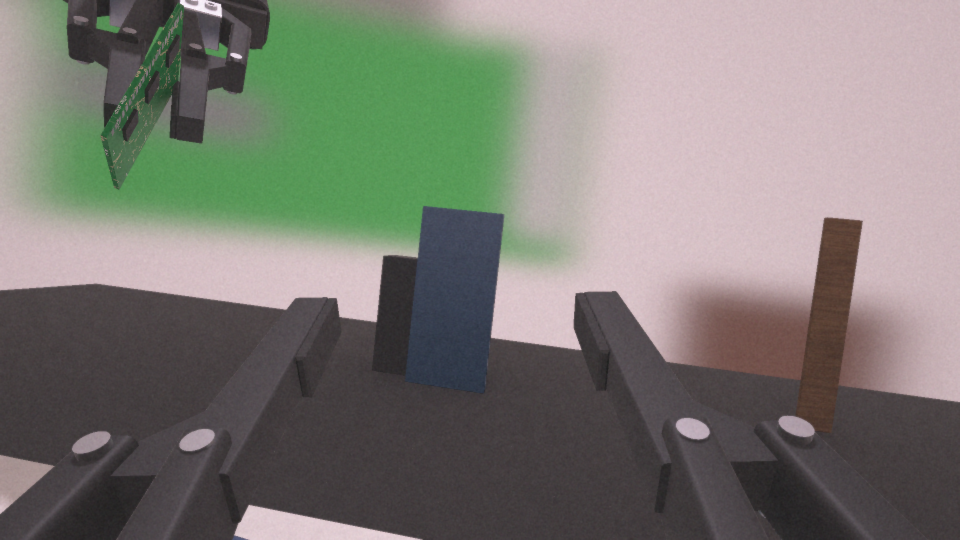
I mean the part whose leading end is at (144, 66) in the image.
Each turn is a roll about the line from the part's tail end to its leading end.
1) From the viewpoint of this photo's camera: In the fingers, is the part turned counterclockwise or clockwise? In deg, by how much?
clockwise, 19.9°
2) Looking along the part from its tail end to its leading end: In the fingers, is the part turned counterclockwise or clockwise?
counterclockwise
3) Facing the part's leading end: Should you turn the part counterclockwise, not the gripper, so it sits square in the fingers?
yes
